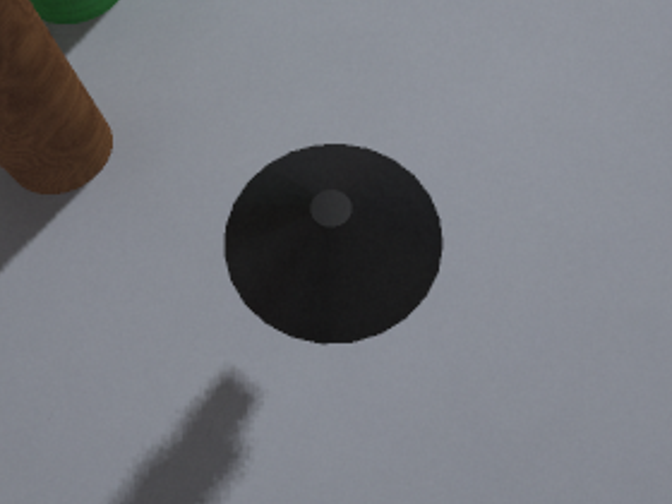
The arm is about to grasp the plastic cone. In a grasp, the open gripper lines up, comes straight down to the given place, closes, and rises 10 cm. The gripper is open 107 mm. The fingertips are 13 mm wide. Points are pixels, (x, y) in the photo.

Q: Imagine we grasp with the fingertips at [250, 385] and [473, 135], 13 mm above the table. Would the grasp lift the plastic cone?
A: No.
